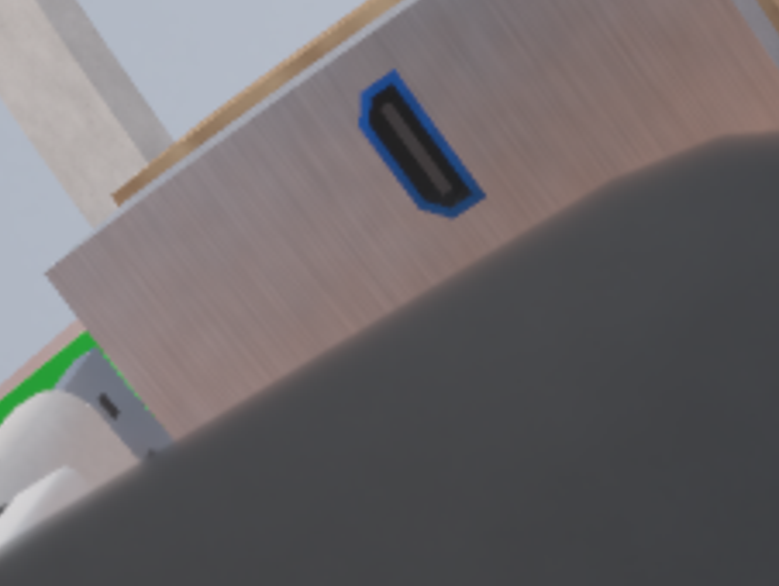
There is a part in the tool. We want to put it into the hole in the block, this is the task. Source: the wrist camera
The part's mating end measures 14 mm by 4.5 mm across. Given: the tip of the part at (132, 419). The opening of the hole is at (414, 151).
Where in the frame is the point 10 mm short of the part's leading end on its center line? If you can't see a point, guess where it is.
(90, 483)
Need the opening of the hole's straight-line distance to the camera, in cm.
15.4 cm
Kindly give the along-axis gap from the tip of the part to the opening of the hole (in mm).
38.8 mm
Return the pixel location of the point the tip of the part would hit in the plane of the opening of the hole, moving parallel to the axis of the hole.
(257, 261)
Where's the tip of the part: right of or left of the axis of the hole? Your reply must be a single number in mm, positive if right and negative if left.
-18.7
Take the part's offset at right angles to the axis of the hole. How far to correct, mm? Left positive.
-18.7 mm
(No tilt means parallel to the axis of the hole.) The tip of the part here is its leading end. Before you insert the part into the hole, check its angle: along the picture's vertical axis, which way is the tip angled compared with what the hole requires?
Up
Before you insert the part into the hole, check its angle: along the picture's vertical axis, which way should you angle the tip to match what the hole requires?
Down
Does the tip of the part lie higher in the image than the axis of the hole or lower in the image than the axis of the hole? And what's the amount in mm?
Lower, 12.3 mm
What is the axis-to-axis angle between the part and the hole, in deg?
5°
